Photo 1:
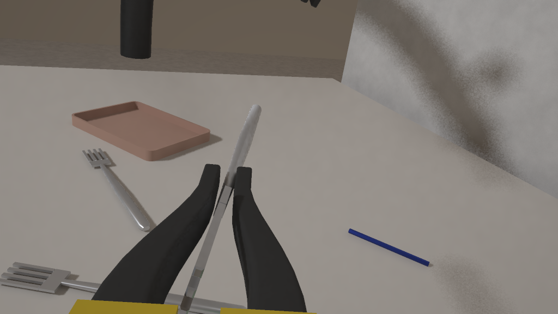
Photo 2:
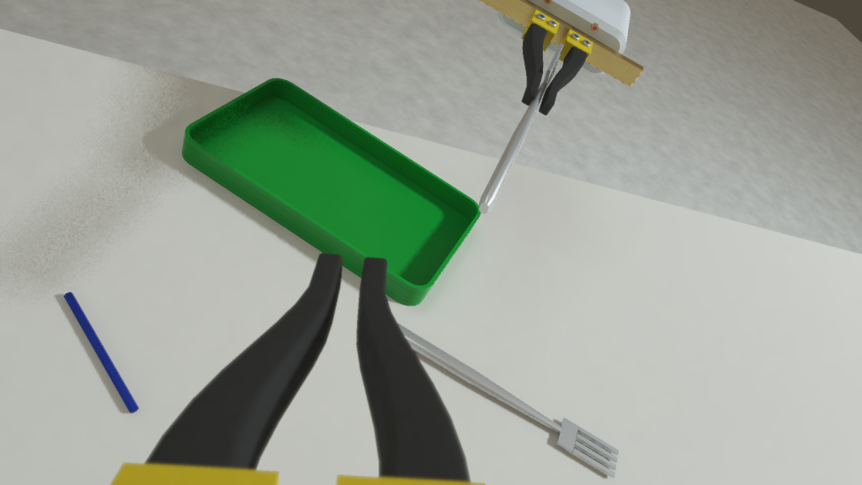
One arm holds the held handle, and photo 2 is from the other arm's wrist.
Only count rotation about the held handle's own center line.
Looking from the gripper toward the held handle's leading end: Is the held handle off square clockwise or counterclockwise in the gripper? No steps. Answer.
Clockwise

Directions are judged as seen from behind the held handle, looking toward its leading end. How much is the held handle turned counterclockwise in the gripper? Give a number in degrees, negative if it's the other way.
-15

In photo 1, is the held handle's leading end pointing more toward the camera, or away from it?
Away

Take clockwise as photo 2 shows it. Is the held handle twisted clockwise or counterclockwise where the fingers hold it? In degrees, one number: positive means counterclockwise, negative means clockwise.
+15

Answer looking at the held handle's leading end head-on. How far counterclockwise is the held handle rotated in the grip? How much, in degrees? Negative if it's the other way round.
+15
